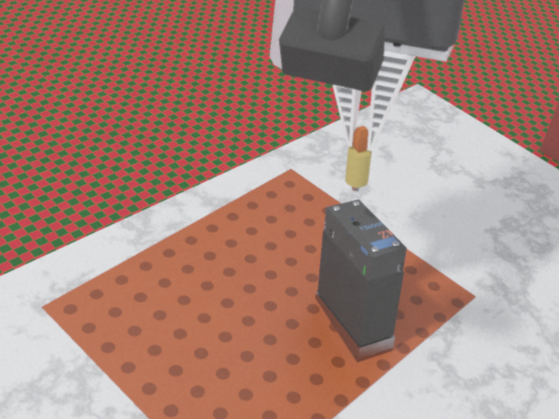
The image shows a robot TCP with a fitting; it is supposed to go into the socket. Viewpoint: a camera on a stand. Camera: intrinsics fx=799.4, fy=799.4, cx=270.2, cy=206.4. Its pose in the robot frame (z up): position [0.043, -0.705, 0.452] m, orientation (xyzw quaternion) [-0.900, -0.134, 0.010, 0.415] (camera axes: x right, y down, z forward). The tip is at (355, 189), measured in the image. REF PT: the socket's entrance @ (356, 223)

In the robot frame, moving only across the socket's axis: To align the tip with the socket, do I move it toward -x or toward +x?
+x
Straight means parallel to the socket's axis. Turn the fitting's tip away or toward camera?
toward
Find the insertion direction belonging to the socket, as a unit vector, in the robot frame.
[0.09, -0.10, -0.99]
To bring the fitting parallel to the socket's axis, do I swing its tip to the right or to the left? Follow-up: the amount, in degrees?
0°
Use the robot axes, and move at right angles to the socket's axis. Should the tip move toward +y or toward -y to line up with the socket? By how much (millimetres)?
1 mm +y
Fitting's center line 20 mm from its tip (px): (358, 164)
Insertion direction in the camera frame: [-0.04, 0.83, 0.56]
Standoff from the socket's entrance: 28 mm
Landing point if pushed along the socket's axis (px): (351, 223)
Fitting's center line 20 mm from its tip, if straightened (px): (358, 163)
